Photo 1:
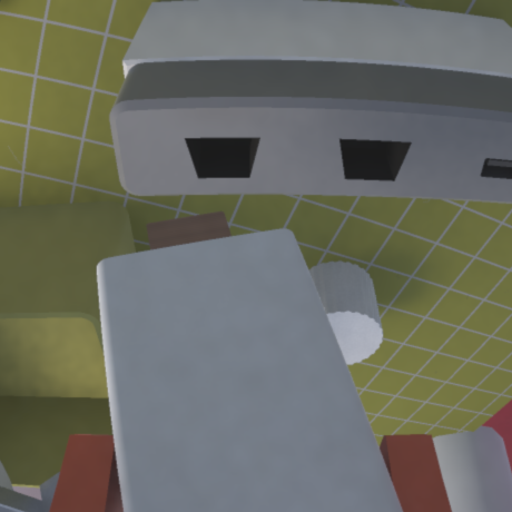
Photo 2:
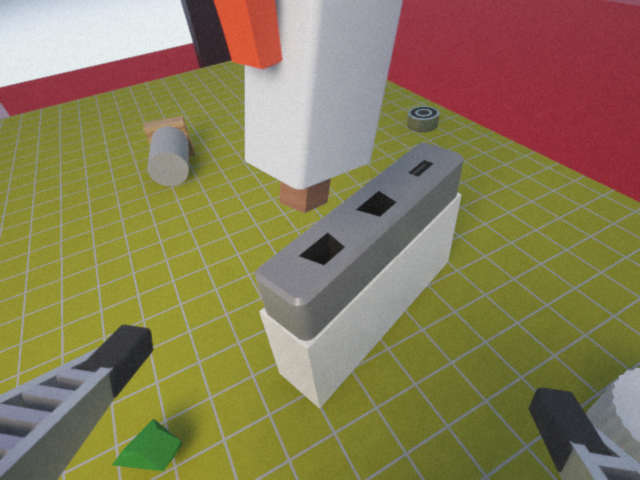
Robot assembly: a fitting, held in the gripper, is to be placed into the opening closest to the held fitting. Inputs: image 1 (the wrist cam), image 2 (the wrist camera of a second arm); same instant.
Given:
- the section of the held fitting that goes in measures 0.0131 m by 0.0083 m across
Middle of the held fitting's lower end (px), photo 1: (186,234)
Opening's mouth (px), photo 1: (223,158)
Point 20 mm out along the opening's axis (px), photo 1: (218,218)
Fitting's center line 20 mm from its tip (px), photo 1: (208,323)
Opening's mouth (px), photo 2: (323,249)
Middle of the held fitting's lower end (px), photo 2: (305,202)
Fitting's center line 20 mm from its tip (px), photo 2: (312,135)
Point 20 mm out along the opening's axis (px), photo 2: (318,202)
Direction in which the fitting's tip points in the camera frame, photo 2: [-0.11, 0.81, 0.57]
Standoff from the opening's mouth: 23.6 mm
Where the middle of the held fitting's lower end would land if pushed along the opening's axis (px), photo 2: (314,259)
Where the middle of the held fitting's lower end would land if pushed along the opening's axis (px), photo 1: (196,160)

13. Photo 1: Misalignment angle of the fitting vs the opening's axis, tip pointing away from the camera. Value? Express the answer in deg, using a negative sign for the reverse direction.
-2

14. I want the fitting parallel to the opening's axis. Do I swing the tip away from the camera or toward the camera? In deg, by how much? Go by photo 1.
Away, 2°

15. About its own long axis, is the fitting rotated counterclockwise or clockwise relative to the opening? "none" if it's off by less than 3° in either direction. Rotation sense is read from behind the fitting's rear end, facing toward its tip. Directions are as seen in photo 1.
none

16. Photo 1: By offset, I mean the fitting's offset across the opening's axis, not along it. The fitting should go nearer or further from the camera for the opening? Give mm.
Nearer, 1.2 mm.

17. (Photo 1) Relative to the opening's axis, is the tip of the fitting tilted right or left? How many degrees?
Left, 14°

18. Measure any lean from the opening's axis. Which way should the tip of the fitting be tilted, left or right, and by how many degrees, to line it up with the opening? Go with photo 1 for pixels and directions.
Right, 14 degrees

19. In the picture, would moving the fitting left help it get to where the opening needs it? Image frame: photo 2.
No

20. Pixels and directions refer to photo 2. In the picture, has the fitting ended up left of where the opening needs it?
Yes
